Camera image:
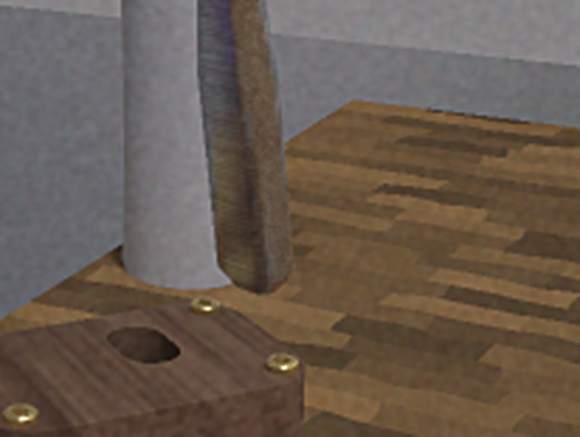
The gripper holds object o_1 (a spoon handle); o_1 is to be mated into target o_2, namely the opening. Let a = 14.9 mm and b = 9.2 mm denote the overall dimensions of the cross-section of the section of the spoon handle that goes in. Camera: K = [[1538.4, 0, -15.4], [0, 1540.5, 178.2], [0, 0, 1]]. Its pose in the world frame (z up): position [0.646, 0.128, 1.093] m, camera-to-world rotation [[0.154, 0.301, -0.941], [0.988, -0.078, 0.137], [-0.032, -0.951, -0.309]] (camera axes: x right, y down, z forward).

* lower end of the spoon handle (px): (256, 284)
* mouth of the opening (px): (143, 344)
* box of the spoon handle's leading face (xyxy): [234, 273, 279, 294]
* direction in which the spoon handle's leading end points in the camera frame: [0.16, 0.88, 0.45]
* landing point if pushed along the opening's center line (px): (256, 305)
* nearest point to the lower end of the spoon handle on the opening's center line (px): (143, 321)
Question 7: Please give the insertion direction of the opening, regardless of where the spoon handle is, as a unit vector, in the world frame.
[0.00, 0.00, -1.00]
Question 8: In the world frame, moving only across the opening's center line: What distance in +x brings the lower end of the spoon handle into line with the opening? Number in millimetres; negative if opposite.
12.2
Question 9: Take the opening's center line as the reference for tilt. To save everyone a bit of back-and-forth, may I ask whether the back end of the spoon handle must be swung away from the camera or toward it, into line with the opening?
Away
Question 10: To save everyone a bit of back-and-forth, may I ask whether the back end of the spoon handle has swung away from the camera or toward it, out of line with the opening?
Toward
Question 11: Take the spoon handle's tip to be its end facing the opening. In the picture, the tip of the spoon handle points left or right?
right
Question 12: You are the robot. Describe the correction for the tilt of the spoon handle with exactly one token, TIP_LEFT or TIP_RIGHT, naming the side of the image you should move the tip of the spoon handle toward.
TIP_LEFT
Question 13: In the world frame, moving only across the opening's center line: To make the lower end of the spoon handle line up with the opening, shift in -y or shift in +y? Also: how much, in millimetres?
-y, 24.7 mm
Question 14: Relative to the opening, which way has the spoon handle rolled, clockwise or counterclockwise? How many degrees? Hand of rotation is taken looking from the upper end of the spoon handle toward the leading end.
counterclockwise, 24°
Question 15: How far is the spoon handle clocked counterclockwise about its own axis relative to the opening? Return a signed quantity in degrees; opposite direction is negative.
24
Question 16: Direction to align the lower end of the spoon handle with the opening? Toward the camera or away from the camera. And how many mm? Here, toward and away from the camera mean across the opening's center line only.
toward, 18.8 mm
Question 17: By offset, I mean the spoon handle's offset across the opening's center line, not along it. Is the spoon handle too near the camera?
No
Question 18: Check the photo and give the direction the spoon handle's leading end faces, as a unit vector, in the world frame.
[-0.14, 0.15, -0.98]
